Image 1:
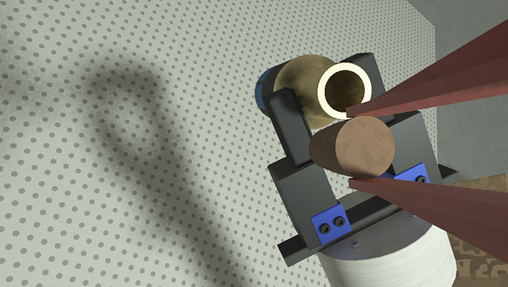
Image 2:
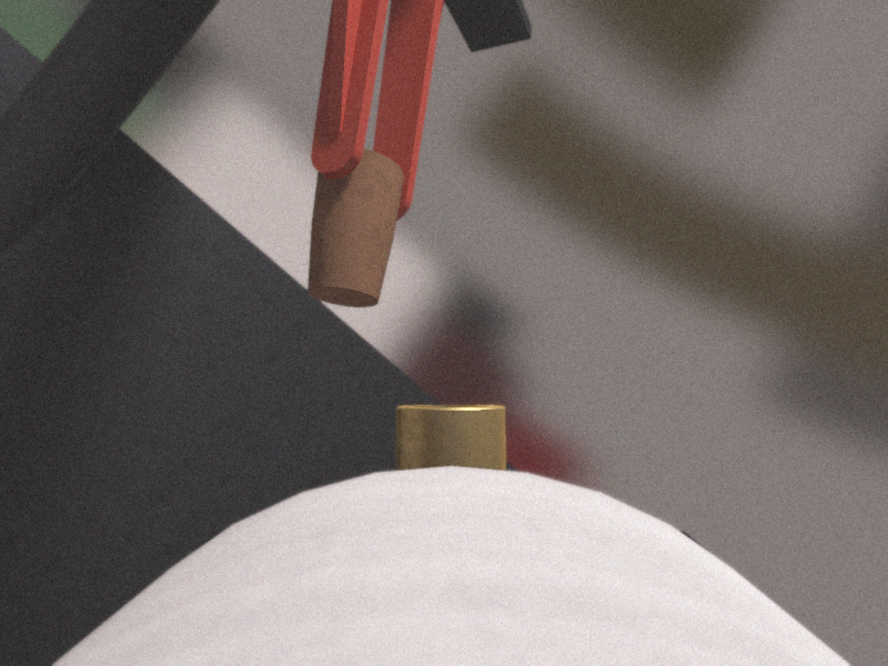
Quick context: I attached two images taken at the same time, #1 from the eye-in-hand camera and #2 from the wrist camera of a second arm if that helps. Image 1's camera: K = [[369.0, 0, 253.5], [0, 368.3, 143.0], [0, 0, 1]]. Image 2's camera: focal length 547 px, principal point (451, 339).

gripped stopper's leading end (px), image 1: (327, 148)
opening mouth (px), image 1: (344, 91)
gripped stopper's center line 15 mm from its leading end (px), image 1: (345, 148)
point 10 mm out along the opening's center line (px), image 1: (354, 91)
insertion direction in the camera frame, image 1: [-0.14, -0.13, 0.98]
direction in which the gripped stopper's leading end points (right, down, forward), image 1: [-0.18, 0.02, 0.98]
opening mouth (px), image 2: (450, 406)
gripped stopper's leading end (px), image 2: (343, 297)
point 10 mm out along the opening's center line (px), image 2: (450, 361)
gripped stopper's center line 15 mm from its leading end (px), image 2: (353, 228)
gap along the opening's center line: 22.3 mm
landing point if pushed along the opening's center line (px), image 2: (341, 408)
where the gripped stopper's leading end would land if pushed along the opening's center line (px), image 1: (309, 140)

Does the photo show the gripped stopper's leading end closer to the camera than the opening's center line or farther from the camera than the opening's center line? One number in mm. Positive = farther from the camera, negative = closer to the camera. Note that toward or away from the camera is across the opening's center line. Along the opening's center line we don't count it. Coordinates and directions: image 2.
-10.4

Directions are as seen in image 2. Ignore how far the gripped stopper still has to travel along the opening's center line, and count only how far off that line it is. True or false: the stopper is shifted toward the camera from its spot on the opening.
True

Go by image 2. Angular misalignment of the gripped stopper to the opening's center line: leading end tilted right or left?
left

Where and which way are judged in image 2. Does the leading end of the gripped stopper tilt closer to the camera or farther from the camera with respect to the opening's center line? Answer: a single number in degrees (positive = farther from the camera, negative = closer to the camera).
-6

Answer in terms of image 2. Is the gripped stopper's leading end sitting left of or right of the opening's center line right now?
left

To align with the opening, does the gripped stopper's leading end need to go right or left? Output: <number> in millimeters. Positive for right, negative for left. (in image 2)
22.7

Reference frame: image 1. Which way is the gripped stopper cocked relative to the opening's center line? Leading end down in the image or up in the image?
down

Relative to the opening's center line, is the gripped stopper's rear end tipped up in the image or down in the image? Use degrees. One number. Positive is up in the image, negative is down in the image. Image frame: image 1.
9
